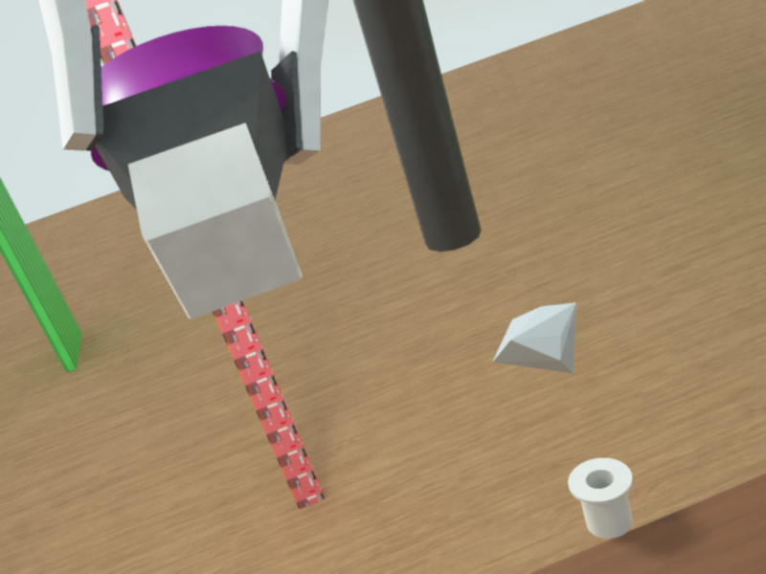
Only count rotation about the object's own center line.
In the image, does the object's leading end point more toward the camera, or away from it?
Toward

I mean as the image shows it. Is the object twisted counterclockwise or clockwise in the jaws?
Counterclockwise
